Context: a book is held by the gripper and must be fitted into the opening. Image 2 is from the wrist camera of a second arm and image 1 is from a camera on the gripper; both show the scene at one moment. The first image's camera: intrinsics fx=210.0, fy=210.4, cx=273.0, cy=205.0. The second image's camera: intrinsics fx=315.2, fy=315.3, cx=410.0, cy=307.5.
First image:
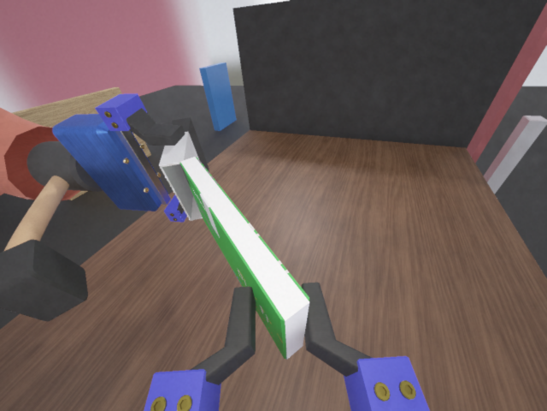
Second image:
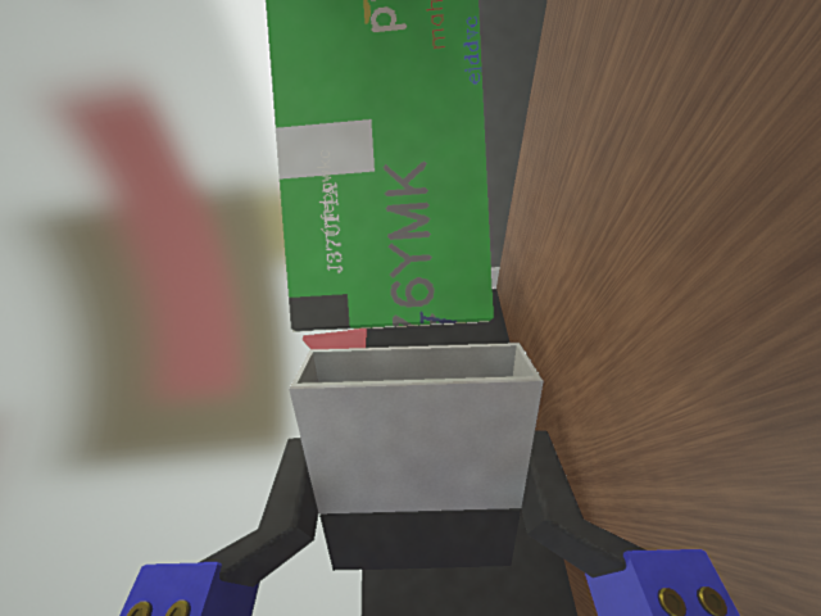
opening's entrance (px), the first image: x=187, y=194
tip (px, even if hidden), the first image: x=199, y=190
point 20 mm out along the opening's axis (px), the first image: x=185, y=212
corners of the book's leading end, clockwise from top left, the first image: x=180, y=162, x=195, y=157, x=214, y=212, x=203, y=217
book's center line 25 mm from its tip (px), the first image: x=211, y=208
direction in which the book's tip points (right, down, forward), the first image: [-0.55, -0.55, 0.63]
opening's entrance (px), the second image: x=414, y=363
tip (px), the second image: x=392, y=325
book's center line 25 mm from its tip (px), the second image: x=387, y=239
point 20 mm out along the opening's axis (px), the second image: x=412, y=292
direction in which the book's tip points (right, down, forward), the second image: [0.06, 1.00, 0.05]
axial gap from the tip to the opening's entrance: 5.1 mm
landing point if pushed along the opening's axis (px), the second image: x=393, y=340
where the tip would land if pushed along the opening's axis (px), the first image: x=199, y=186
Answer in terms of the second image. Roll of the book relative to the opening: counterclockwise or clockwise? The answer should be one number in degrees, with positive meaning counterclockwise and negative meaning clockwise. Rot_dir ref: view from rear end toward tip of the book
-2
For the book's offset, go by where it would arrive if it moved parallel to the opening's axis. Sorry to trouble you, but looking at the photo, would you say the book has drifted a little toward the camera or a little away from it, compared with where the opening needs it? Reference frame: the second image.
away
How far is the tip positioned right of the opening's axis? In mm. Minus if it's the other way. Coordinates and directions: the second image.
-5.6
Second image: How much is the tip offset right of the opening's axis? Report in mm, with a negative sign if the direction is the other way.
-5.6
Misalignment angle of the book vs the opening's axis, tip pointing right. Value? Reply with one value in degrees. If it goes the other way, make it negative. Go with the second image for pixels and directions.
1
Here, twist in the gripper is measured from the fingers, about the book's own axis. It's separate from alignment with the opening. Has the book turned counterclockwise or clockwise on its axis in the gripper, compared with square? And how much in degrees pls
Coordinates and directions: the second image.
1 deg counterclockwise
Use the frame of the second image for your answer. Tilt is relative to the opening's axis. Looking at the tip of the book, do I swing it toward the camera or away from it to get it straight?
Away
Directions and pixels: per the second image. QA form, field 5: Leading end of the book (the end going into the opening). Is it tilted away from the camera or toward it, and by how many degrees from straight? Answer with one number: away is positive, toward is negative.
-22°
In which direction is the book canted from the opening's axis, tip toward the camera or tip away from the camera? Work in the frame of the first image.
away
